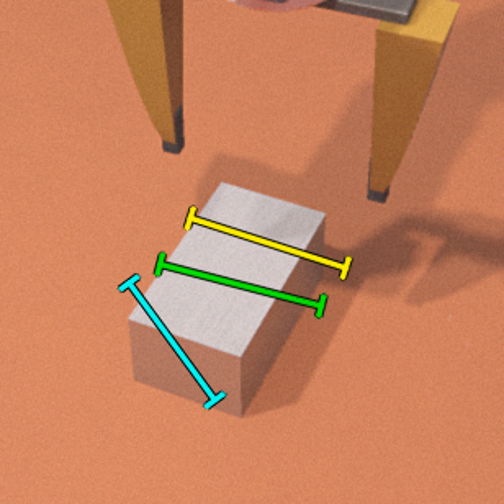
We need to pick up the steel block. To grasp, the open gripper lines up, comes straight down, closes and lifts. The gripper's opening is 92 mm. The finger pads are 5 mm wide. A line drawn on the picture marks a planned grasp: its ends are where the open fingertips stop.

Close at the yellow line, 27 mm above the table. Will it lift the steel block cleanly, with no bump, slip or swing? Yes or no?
No
